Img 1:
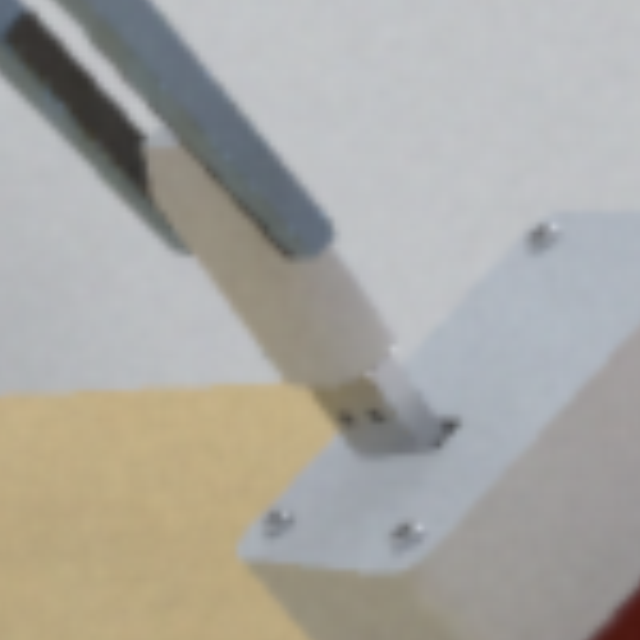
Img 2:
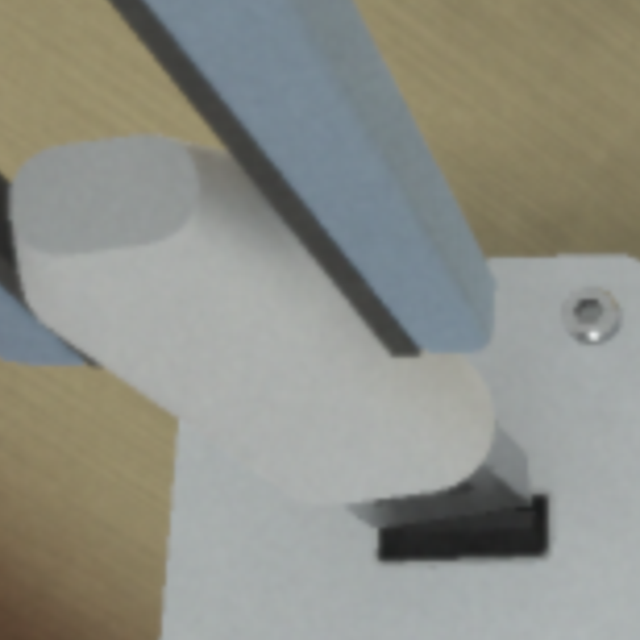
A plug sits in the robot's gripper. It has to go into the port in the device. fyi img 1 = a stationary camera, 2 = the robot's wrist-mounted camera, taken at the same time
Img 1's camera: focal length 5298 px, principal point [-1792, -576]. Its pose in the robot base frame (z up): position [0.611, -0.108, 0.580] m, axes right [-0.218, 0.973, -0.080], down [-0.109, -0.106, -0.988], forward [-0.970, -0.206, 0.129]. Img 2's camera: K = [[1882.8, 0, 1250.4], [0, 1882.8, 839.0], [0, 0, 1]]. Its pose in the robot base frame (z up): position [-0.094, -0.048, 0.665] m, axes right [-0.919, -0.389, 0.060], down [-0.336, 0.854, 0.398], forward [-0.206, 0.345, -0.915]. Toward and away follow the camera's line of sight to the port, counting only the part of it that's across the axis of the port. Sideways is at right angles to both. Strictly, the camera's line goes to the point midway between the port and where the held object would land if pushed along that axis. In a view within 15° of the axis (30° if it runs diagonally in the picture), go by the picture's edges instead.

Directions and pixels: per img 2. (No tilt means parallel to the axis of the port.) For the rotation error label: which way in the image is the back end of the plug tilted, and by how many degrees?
Left, 3°
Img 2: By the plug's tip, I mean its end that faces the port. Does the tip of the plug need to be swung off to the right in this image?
No.
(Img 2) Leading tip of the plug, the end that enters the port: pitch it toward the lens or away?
Toward the lens
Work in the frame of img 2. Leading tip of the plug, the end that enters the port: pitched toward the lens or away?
Away
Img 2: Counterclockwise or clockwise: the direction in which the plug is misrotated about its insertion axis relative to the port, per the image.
counterclockwise
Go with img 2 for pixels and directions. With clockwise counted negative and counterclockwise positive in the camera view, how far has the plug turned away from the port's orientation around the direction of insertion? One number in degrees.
+6°
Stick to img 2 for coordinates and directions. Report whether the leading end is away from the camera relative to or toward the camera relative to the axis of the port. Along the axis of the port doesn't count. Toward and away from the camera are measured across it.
away
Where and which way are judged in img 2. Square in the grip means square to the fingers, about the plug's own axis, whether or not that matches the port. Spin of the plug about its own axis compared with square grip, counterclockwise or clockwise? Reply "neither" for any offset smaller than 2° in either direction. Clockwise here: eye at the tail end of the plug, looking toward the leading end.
counterclockwise
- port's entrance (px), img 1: [416, 433]
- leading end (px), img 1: [402, 445]
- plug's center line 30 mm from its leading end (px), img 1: [253, 237]
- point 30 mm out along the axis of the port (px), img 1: [253, 239]
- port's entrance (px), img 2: [463, 528]
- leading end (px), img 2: [449, 489]
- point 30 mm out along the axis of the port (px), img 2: [275, 331]
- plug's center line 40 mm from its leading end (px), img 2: [160, 242]
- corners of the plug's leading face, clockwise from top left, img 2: [365, 472], [526, 449], [533, 506], [371, 530]
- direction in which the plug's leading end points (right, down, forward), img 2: [-0.03, 0.15, 0.99]
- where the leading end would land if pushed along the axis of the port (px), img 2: [453, 493]
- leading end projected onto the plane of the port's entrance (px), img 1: [406, 449]
